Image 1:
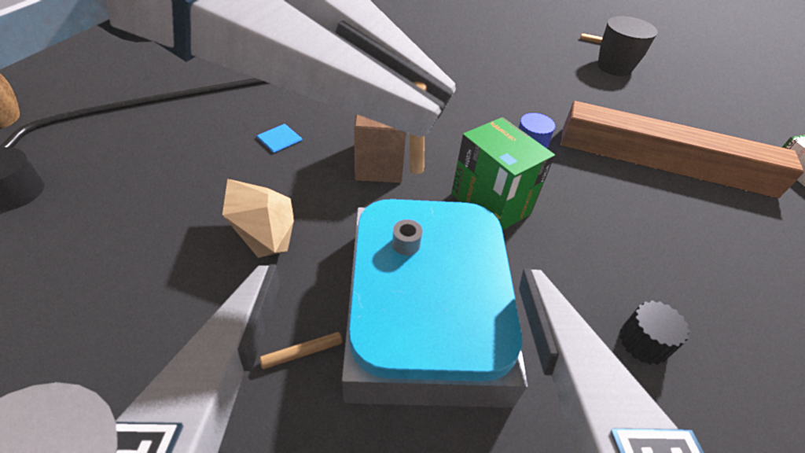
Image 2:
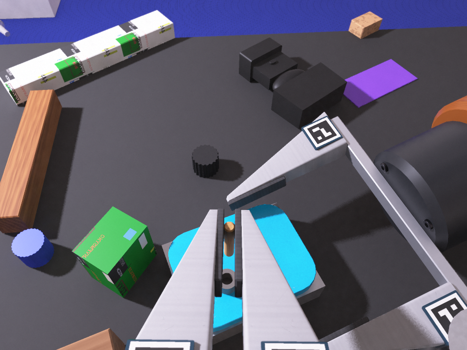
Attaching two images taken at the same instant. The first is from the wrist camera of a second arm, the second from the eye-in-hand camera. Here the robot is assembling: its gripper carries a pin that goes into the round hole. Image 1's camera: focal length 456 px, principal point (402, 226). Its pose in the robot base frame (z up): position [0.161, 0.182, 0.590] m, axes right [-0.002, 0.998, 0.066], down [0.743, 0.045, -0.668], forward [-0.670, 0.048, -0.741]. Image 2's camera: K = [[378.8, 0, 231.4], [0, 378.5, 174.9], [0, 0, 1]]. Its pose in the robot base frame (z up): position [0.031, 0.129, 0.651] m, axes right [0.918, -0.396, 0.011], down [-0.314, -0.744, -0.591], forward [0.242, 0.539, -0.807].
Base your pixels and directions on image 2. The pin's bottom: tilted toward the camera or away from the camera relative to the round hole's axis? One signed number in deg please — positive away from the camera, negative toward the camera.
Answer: 5.0
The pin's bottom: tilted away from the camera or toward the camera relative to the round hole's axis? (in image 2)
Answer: Away
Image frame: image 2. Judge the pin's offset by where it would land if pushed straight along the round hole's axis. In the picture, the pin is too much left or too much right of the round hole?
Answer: Too much right
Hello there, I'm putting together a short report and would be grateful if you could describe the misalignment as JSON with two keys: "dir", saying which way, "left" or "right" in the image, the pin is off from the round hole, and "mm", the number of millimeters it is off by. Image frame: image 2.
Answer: {"dir": "right", "mm": 0.9}
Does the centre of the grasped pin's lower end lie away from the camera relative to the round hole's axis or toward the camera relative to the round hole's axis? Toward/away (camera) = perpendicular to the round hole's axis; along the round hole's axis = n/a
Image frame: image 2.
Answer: Away
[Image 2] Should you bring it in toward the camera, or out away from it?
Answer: In toward the camera
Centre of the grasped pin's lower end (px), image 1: (416, 170)
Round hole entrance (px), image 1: (407, 230)
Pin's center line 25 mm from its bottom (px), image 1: (417, 94)
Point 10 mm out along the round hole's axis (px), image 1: (410, 209)
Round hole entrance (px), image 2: (226, 278)
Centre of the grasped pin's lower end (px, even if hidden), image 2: (229, 252)
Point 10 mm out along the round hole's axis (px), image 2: (226, 270)
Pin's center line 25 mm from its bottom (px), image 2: (229, 229)
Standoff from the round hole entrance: 2.79 cm
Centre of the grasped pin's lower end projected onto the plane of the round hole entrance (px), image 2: (228, 276)
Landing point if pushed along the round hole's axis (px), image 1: (409, 232)
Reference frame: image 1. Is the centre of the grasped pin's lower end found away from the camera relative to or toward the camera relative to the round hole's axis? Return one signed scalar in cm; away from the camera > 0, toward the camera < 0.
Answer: -0.12
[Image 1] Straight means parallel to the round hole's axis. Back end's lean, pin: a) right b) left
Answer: b
